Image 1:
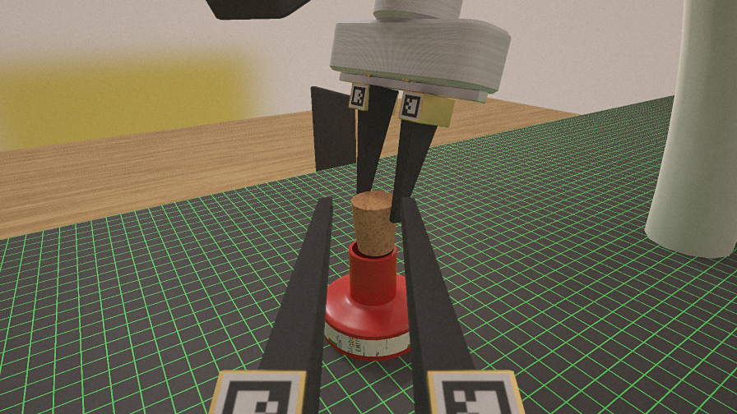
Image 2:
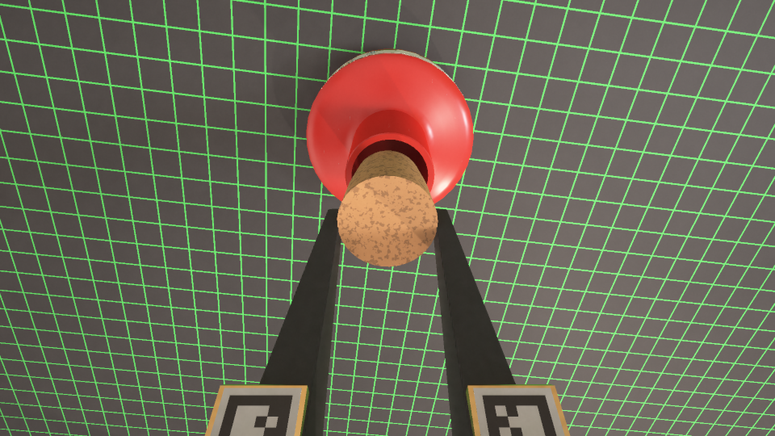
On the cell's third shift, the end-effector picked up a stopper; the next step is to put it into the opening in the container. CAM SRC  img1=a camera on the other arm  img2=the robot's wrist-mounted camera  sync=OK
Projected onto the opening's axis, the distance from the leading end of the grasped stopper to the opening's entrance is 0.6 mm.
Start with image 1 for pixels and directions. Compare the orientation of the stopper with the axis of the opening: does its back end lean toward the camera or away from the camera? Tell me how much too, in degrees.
1° toward

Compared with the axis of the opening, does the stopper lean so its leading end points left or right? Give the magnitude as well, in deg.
2° right

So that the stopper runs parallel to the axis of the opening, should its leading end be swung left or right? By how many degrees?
2° left

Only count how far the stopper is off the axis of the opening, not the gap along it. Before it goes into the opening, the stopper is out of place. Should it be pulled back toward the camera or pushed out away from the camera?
Pulled back
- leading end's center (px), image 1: [375, 246]
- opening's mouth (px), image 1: [372, 247]
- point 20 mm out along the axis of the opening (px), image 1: [372, 222]
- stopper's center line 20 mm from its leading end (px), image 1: [374, 221]
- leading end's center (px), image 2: [387, 182]
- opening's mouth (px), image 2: [389, 176]
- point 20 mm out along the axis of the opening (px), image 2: [389, 198]
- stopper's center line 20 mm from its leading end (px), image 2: [387, 202]
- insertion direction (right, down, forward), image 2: [0.00, -0.45, 0.89]
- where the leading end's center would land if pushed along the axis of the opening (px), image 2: [387, 181]
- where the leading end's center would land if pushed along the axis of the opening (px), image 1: [375, 247]
